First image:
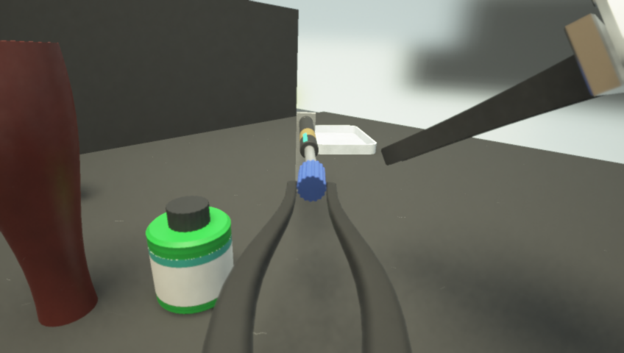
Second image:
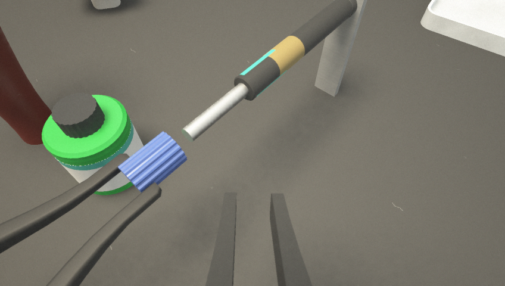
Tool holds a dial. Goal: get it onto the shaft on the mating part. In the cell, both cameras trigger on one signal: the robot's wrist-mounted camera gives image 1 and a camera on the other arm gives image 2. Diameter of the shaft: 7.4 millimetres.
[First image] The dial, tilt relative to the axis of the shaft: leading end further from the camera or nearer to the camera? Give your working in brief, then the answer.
Leading end at (311, 171)
20 mm back along its center line: (311, 186)
If it were straight, that would be at (313, 184)
The difference has a component of 2.0 px further from the camera
At about 1.65 px/mm, that's 2.0 / 1.65 = 1.2 mm
Its back end leans asin(1.2 / 20) = 3° that way, so its leading end points nearer to the camera
Final answer: Nearer
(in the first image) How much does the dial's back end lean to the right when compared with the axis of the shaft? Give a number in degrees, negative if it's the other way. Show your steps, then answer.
Leading end at (311, 171)
20 mm back along its center line: (311, 186)
If it were straight, that would be at (313, 184)
The difference has a component of 2.0 px to the left
At about 1.79 px/mm, that's 2.0 / 1.79 = 1.1 mm
Its back end leans asin(1.1 / 20) = 3° that way, so its leading end points to the right
Final answer: -3
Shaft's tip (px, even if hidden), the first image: (311, 167)
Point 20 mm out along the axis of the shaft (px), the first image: (312, 179)
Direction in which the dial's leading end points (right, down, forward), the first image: [0.01, -0.42, 0.91]
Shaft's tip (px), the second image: (187, 135)
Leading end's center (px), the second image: (174, 146)
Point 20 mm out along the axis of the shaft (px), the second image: (152, 164)
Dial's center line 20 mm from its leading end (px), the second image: (137, 176)
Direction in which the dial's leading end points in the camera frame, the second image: [0.68, -0.64, 0.36]
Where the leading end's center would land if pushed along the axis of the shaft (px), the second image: (187, 135)
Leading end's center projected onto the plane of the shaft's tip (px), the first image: (311, 167)
